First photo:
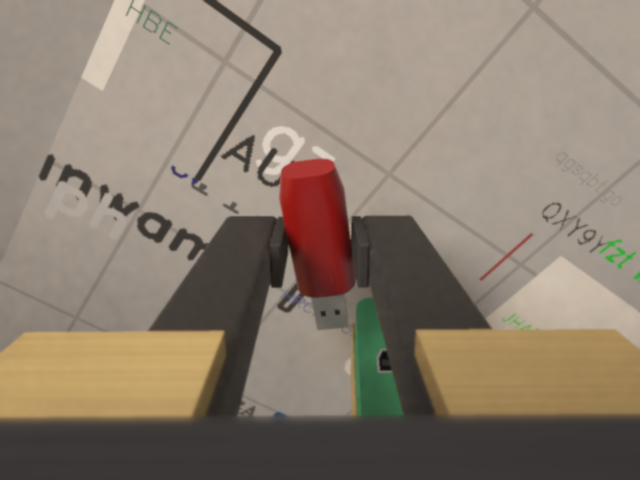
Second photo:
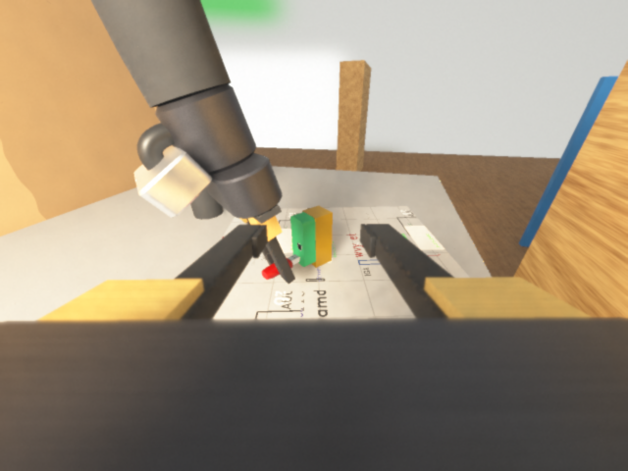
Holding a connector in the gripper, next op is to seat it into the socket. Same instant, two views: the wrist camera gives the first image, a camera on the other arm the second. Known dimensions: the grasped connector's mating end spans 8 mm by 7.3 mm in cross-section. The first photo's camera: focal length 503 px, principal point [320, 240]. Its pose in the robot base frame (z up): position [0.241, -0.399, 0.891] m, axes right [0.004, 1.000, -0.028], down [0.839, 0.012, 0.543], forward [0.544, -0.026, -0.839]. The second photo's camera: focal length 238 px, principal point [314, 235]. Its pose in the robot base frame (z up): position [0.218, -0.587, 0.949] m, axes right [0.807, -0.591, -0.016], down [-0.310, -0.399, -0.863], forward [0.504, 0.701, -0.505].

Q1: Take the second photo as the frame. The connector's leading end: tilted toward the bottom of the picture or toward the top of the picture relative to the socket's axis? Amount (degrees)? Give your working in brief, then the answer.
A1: Leading end at [297, 258]
30 mm back along its center line: [275, 269]
If it were straight, that would be at [273, 268]
The difference has a component of 1.8 px toward the bottom of the picture
At about 0.95 px/mm, that's 1.8 / 0.95 = 1.9 mm
Its rear end leans asin(1.9 / 30) = 4° that way, so its leading end points toward the top of the picture
Answer: up, 4 degrees
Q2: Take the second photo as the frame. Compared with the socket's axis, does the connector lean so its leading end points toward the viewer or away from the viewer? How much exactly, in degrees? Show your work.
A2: If it were straight, the connector would be seen about 65° from end-on
It's seen about 59° from end-on
Its rear end leans 65 - 59 = 6° toward the viewer, so its leading end points away from the viewer
Answer: away, 6 degrees
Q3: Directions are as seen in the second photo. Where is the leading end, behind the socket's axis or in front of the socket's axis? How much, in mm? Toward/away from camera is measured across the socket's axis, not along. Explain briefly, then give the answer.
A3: The second photo: leading end at [297, 258], socket at [299, 246]
The first photo: leading end at [332, 319], socket at [393, 360]
Let g be the gap along the axis, d the offset away from the second photo's camera, and s the offset downward in the second photo
s ≈ 11.2 mm
In the second photo it looks 6.7 mm out along the axis: 0.9 g + 0.44 d - 0.01 s = 6.7
In the first photo it looks -16.8 mm across the axis (right is positive): 0.67 d - 0.75 s = -16.8
Solving: g = 13.7 mm, d = -12.5 mm
Answer: in front, 12.5 mm
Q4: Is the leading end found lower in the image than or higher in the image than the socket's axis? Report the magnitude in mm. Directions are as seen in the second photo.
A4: lower, 11.2 mm
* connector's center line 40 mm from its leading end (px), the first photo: [310, 184]
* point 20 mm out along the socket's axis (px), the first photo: [399, 304]
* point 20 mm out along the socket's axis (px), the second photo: [285, 252]
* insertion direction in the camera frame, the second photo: [0.81, -0.31, 0.50]
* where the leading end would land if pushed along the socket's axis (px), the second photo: [307, 253]
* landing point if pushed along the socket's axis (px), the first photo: [332, 357]
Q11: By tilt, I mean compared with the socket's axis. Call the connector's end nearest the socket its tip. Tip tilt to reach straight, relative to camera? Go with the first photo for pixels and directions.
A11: 2° toward the camera.
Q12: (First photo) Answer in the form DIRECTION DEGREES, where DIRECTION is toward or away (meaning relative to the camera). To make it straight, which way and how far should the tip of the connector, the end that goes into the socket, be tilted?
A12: toward 2
